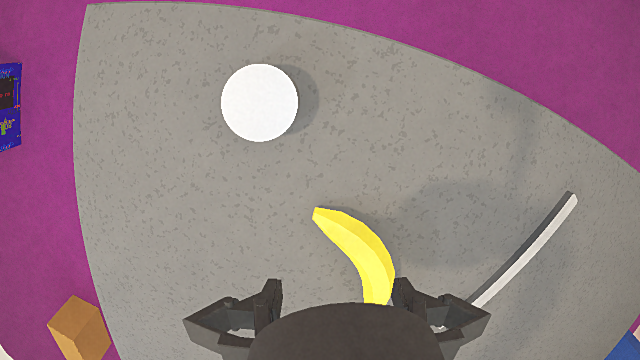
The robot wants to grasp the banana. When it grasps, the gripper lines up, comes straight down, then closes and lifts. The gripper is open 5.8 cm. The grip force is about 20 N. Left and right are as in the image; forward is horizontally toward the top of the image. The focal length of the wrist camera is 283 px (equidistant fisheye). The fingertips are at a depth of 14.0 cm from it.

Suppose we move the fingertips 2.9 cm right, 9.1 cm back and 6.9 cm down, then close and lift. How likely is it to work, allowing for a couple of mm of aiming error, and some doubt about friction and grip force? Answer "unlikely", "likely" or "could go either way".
could go either way

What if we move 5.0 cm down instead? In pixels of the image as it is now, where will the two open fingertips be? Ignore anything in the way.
[290, 239] and [376, 239]

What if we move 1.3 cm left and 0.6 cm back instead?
[259, 295] and [367, 296]

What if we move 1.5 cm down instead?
[285, 271] and [386, 270]

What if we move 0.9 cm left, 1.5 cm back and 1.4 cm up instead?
[264, 325] and [376, 326]
